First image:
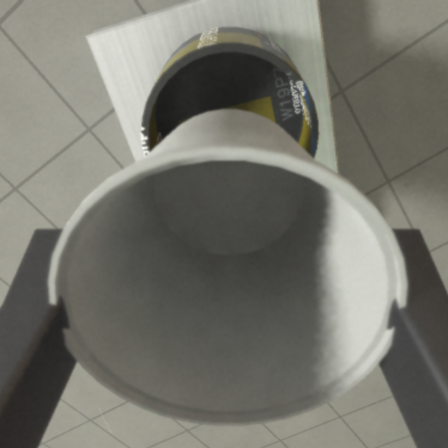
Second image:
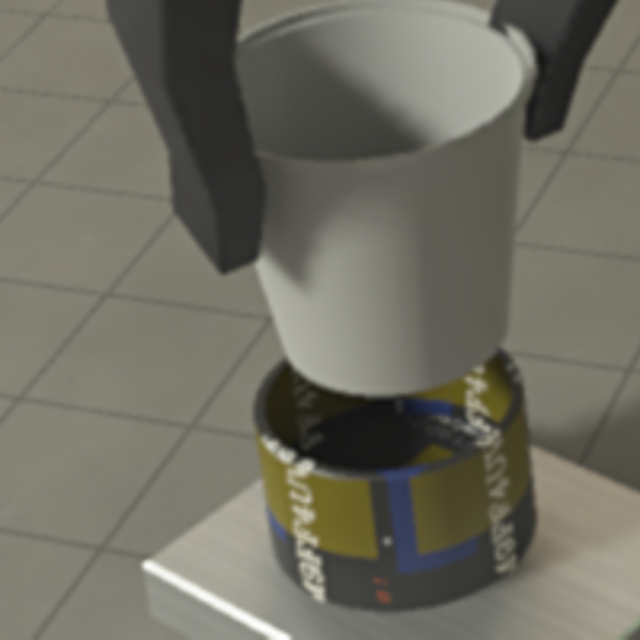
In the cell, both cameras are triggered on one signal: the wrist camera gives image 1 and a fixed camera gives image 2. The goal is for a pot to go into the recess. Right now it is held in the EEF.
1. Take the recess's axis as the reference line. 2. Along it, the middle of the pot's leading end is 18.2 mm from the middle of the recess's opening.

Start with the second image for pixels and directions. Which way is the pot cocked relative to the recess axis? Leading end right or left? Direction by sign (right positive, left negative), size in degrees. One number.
0
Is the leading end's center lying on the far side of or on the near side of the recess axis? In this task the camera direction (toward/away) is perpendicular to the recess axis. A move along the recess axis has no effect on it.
Near side
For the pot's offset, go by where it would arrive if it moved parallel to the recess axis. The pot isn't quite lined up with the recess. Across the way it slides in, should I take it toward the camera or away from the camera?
away
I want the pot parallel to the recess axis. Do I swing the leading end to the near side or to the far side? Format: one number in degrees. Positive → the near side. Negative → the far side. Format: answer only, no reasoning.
0
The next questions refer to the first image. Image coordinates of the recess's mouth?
[229, 141]
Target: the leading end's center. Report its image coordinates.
[229, 190]
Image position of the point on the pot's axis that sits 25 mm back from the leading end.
[228, 238]
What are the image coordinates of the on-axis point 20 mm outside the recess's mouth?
[230, 168]
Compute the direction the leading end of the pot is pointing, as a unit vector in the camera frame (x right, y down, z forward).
[0.01, -0.60, 0.80]
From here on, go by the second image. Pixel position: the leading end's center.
[396, 327]
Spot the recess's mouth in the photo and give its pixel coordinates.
[387, 394]
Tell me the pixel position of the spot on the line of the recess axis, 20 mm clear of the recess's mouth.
[376, 303]
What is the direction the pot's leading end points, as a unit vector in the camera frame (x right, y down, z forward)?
[0.12, 0.93, 0.34]
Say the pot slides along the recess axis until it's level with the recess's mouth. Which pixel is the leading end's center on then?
[406, 411]
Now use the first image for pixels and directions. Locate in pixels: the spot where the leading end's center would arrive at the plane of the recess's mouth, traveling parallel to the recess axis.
[229, 164]
